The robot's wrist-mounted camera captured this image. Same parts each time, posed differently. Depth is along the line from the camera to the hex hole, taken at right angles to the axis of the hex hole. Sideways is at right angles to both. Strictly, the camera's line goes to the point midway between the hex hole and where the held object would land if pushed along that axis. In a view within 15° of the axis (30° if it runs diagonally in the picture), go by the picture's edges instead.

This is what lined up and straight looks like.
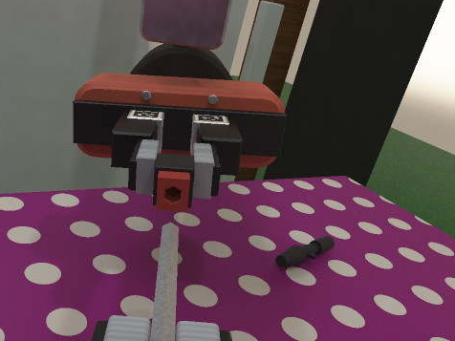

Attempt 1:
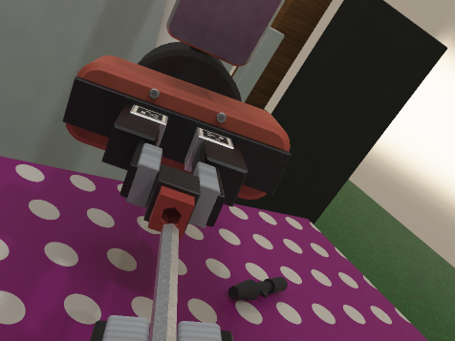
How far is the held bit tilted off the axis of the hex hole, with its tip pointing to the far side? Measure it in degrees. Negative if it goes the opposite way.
0.2

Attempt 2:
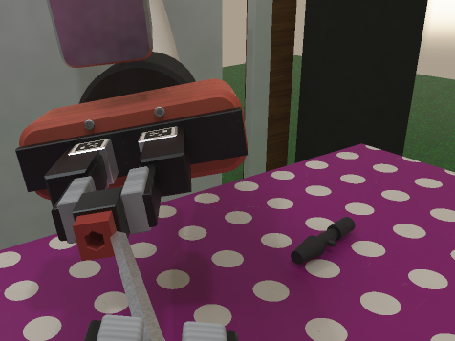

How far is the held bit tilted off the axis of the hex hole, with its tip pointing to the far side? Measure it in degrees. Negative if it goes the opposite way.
7.4

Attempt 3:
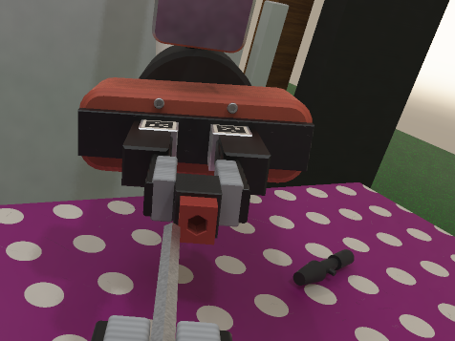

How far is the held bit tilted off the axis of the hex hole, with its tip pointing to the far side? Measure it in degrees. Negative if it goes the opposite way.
0.0

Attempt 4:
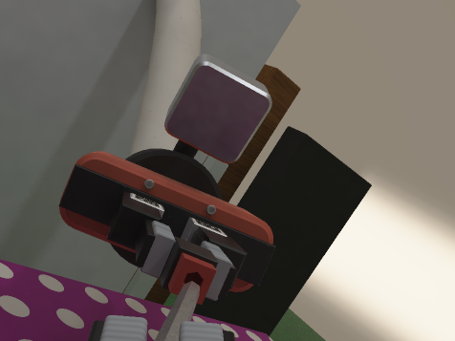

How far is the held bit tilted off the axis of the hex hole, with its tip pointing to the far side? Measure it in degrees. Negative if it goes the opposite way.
9.5

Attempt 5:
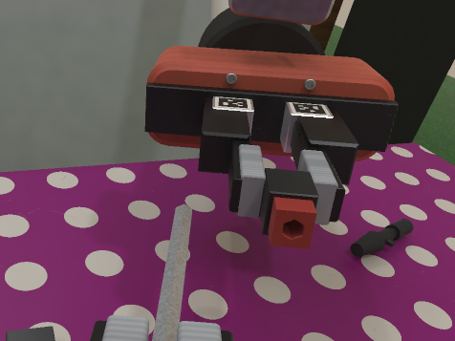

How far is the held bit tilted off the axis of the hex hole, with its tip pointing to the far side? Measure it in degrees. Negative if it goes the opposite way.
0.0

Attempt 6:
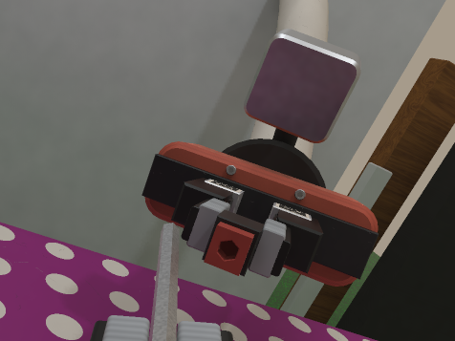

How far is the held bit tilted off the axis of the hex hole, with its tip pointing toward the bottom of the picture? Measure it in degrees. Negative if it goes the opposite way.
-16.5

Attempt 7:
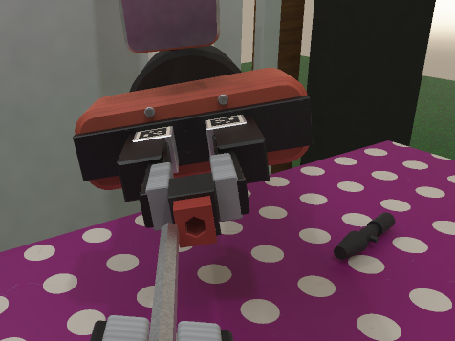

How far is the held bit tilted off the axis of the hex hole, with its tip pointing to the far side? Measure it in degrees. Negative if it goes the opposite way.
0.0
